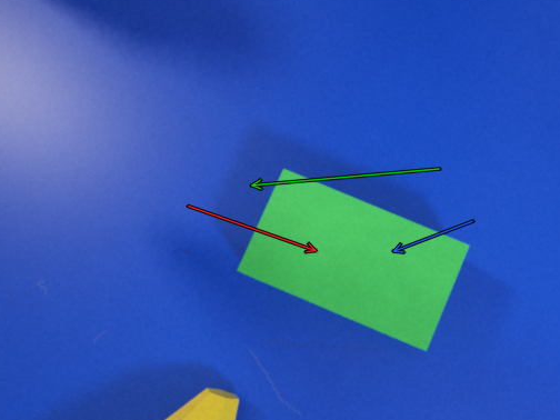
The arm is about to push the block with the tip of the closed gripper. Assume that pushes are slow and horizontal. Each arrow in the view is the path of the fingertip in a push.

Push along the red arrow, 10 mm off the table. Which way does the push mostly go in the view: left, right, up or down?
right

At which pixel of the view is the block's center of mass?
(355, 262)

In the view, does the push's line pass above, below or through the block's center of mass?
Through it

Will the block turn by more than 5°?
No
